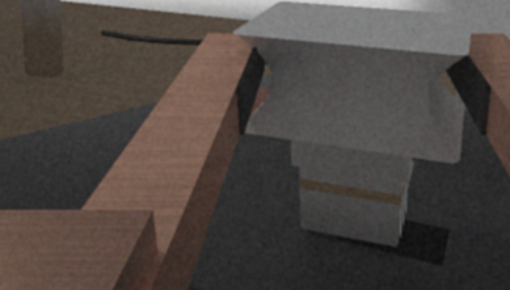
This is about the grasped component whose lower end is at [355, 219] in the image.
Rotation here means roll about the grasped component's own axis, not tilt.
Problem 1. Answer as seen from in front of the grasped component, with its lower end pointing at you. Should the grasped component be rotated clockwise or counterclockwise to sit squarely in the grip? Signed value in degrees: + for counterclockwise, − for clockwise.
-15.9
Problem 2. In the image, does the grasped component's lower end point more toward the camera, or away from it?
Away
